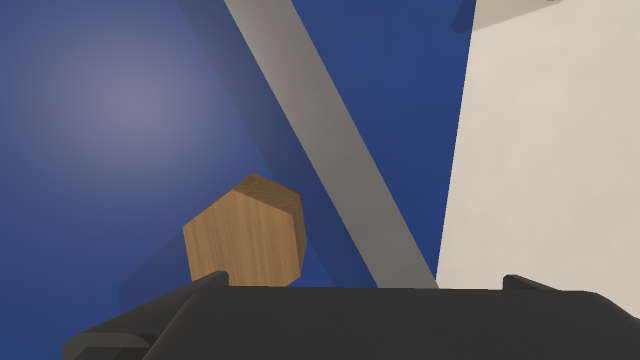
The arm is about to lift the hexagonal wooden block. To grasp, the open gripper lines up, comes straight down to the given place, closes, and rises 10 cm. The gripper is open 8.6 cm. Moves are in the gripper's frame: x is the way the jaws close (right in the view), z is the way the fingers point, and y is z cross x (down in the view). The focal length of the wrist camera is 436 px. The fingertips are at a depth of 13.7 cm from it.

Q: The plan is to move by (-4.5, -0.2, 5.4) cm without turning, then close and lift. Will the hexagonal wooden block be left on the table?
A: No.

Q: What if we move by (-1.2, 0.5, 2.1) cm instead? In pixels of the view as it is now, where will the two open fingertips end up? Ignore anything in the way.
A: (211, 272) and (446, 275)

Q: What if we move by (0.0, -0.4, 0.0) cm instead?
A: (228, 268) and (503, 271)

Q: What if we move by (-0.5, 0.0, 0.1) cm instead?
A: (213, 280) and (485, 283)
